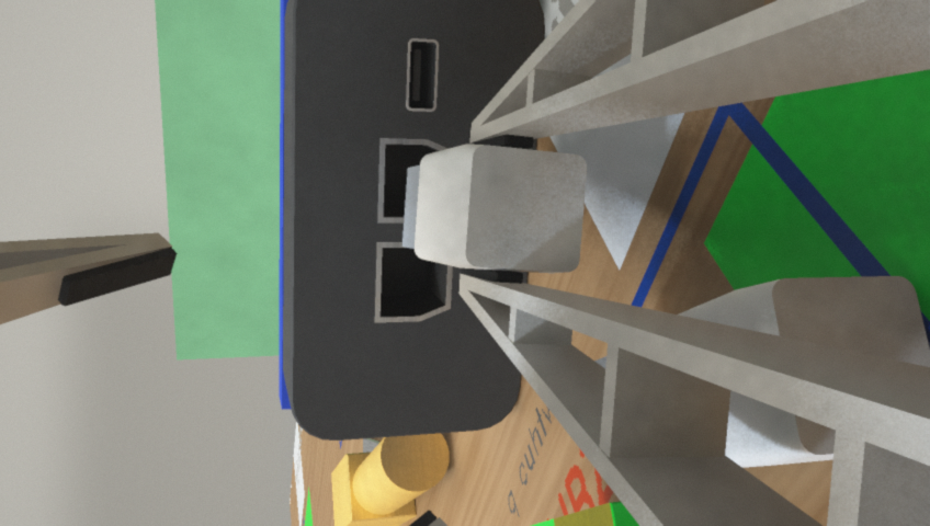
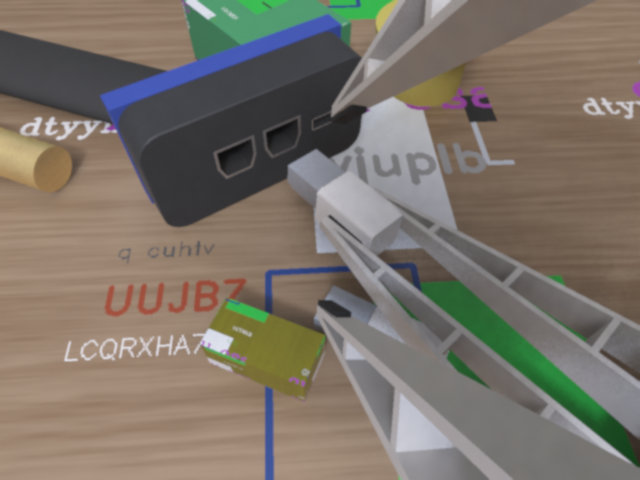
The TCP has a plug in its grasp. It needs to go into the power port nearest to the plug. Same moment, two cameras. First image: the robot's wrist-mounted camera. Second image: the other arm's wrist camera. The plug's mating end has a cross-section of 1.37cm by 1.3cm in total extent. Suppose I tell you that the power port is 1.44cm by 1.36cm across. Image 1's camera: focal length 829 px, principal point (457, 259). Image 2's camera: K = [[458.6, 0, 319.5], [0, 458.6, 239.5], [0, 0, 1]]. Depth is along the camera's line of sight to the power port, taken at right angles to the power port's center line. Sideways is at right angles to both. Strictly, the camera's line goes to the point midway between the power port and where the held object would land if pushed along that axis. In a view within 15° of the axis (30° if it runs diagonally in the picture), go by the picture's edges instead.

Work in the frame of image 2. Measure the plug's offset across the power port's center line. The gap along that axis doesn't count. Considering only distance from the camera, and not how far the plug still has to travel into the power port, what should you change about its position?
Move it farther from the camera
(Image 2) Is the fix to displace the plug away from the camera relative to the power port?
Yes
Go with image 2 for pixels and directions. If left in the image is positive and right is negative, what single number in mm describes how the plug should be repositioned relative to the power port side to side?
-2.5 mm
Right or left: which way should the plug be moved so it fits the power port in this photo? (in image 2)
right
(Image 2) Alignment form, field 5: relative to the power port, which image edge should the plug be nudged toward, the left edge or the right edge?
Right edge
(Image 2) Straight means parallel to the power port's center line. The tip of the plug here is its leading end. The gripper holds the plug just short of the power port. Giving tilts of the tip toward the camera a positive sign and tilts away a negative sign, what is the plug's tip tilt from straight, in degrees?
+4°
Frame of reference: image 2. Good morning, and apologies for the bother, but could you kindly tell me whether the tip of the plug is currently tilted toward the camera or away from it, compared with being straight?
Toward
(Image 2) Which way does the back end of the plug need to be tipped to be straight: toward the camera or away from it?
The back end needs to be tipped toward the camera.
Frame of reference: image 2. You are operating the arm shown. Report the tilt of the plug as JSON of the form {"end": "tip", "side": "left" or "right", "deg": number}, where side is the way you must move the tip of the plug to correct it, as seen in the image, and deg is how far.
{"end": "tip", "side": "right", "deg": 8}
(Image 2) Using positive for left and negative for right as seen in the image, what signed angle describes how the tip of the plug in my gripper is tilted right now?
8°
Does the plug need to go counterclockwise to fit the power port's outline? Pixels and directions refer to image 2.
Yes
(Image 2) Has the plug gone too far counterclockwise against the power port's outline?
No
